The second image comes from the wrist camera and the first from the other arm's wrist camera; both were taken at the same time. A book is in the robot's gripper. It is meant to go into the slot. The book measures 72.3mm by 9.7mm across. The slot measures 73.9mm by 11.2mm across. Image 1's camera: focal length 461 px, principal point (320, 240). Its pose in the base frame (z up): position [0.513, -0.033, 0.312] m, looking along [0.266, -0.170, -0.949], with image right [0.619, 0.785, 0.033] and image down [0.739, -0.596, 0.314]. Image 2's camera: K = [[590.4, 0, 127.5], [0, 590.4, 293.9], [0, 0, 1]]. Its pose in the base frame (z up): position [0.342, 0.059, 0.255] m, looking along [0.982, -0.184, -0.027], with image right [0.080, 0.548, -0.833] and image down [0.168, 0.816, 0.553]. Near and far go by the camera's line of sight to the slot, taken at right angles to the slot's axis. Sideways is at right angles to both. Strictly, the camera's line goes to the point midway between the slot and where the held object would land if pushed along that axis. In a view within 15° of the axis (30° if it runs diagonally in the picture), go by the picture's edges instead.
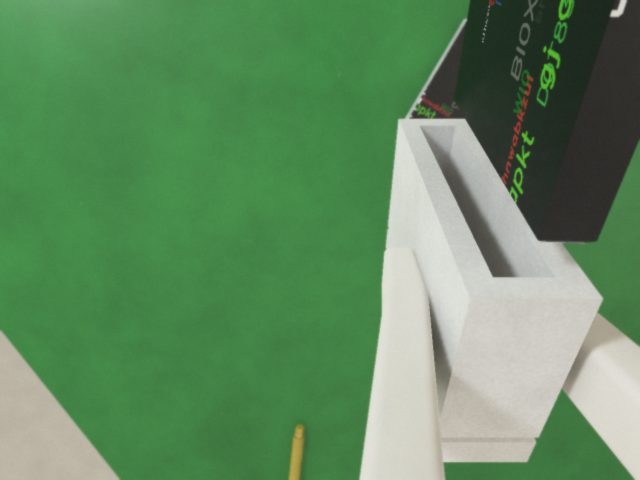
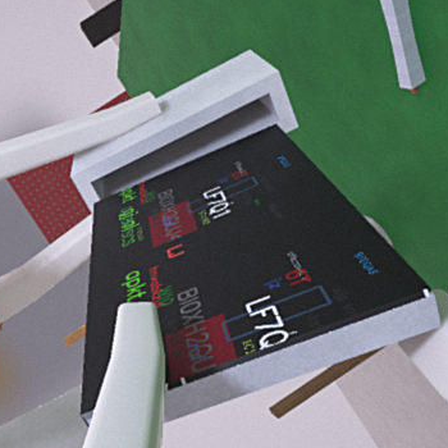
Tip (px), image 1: (503, 155)
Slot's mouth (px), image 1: (469, 181)
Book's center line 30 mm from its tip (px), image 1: (539, 11)
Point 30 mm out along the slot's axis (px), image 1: (495, 51)
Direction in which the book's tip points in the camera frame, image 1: [0.00, 0.82, 0.57]
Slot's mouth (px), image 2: (182, 152)
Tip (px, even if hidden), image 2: (186, 174)
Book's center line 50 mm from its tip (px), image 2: (205, 230)
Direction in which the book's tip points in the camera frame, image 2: [-0.03, -0.51, 0.86]
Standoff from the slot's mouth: 7.7 mm
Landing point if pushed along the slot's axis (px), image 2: (184, 168)
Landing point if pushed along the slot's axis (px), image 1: (496, 184)

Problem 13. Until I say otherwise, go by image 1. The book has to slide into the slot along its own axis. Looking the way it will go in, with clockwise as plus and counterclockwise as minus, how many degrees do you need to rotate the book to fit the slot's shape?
-3°

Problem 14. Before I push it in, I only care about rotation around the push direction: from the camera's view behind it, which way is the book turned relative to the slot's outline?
Clockwise

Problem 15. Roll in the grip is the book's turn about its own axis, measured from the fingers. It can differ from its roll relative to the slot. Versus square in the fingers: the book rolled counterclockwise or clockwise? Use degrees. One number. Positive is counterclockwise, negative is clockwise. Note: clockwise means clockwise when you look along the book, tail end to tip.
23
